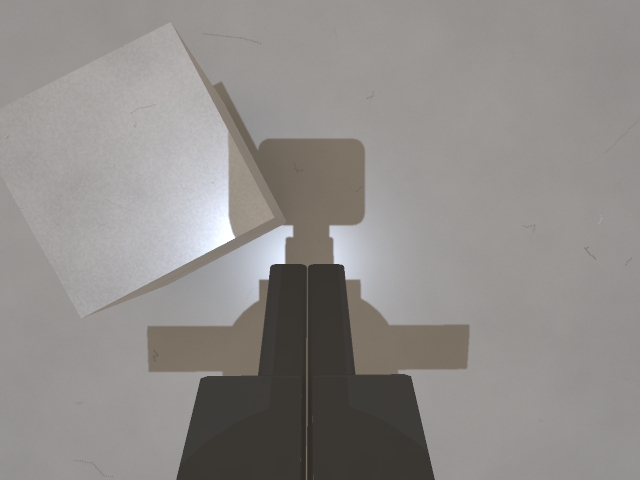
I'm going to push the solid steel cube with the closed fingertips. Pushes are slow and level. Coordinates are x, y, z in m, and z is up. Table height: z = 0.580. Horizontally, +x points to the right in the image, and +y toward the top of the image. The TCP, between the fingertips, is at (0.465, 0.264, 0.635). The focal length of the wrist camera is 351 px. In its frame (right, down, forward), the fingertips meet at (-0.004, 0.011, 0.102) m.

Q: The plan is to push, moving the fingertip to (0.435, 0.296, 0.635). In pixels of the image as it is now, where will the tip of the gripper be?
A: (202, 167)

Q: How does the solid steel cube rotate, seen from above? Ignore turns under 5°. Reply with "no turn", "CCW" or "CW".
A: CCW

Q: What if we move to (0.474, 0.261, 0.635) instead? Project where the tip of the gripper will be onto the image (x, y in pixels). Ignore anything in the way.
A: (340, 287)
